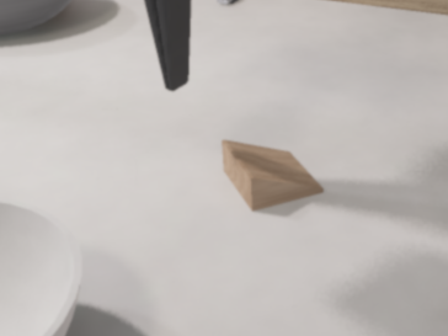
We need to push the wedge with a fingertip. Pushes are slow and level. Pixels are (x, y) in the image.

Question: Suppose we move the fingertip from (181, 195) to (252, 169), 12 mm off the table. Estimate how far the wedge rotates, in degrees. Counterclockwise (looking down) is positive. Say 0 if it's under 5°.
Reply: 0
